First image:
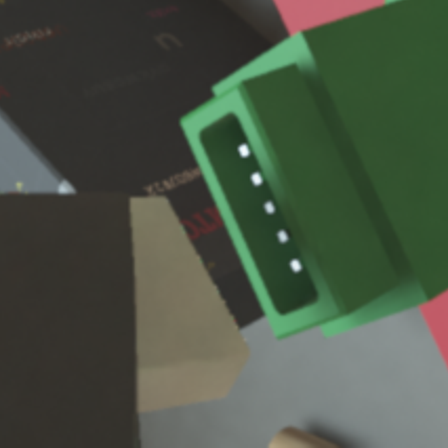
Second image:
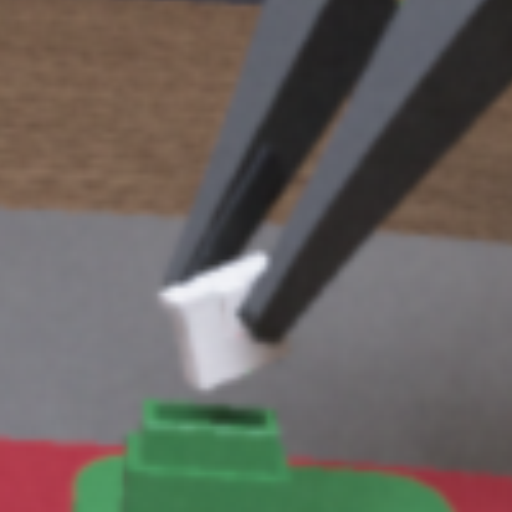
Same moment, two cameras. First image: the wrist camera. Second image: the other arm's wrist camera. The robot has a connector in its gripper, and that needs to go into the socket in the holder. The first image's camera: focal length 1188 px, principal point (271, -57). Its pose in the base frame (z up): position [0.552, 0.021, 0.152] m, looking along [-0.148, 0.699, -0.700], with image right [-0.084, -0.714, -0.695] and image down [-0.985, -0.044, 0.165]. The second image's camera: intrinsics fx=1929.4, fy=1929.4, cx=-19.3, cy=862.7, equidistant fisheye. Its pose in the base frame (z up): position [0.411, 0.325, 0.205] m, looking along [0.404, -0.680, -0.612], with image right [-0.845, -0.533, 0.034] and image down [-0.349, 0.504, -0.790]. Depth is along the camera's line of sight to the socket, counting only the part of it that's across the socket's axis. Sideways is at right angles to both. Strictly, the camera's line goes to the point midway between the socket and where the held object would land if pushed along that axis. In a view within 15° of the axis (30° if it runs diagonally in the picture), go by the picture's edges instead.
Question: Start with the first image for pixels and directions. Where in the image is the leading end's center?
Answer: (195, 291)

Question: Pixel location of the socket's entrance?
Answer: (256, 213)

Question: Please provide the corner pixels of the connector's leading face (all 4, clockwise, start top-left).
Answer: (166, 193), (255, 352), (227, 399), (143, 238)

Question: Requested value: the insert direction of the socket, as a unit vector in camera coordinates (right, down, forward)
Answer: [0.69, -0.16, 0.70]

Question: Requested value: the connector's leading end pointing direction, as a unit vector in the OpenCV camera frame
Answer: [0.79, 0.08, 0.60]

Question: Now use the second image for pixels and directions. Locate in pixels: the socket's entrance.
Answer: (211, 415)

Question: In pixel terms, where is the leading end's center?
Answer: (239, 368)

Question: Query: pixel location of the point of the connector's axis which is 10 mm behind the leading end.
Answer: (226, 305)

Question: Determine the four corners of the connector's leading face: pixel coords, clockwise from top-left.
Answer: (185, 382), (274, 345), (293, 354), (203, 392)

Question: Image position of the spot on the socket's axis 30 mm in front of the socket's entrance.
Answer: (230, 222)

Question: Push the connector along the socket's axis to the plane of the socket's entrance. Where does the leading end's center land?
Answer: (234, 418)

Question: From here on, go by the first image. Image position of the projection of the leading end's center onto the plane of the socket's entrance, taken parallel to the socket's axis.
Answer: (270, 254)

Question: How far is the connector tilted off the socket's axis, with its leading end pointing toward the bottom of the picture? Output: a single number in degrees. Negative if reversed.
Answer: 16

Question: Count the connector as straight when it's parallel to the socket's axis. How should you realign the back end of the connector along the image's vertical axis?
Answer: Tilt it down

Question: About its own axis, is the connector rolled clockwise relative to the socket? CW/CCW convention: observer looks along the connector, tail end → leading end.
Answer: No

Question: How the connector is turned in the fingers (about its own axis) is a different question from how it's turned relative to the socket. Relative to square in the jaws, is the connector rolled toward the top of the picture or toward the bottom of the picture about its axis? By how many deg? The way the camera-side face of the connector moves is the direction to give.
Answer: Down, 22°

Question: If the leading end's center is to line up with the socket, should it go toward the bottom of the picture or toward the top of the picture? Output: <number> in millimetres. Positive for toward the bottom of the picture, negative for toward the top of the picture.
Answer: -3.3

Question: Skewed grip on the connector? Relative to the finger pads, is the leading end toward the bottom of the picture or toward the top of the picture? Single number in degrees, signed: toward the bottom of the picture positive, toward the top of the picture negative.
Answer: 14
